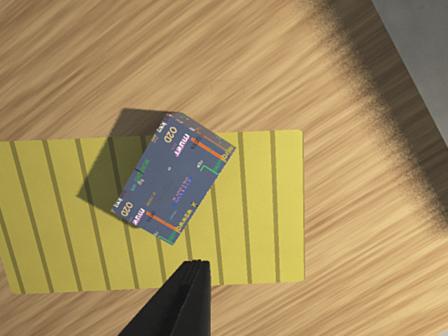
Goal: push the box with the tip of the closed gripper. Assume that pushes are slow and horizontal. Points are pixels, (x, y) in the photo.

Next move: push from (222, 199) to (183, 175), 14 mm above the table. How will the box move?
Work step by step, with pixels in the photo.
In the photo, it goes mostly left.
The center of mass is at (177, 177).
The push's line passes through the center of mass.
Pushing left, through the center of mass, slides it with almost no turn.
Answer: It slides along with almost no turn.
